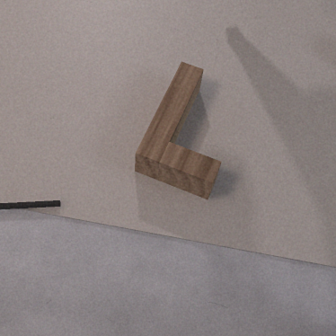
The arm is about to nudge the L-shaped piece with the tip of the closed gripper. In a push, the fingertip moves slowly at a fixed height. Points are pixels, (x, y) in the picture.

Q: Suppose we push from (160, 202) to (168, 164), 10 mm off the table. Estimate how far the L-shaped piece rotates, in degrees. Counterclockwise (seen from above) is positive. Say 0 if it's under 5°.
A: 0
